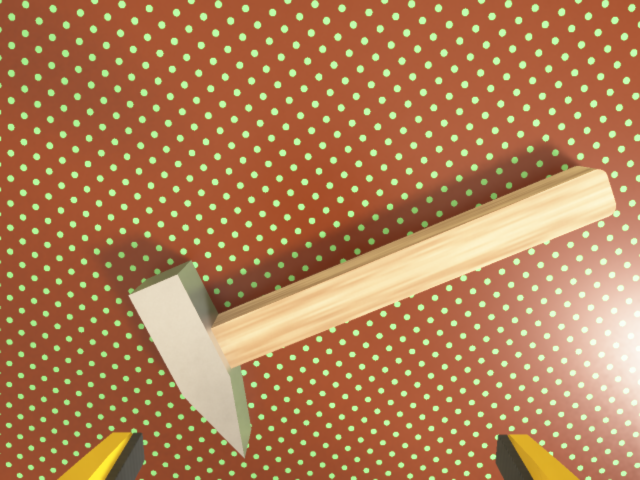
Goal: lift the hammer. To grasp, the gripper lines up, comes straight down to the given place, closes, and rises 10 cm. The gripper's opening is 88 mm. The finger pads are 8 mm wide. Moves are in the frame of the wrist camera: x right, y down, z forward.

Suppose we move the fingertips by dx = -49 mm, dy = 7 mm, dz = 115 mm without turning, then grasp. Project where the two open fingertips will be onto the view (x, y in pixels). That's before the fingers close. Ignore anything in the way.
(124, 362) and (309, 363)

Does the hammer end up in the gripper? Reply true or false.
true

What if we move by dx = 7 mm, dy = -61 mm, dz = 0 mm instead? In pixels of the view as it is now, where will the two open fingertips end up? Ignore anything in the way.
(170, 201) and (522, 203)

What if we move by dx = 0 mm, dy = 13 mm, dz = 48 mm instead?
(192, 426) and (447, 427)

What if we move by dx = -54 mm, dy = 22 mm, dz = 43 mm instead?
(28, 459) and (291, 460)

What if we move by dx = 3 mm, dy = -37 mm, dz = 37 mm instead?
(193, 284) and (466, 286)

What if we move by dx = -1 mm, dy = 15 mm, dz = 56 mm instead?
(193, 426) and (438, 427)

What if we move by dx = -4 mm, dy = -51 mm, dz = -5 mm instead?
(120, 242) and (486, 243)

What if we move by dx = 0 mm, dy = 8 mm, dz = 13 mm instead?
(160, 455) and (479, 456)

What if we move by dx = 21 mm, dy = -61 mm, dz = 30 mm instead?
(245, 210) and (530, 211)
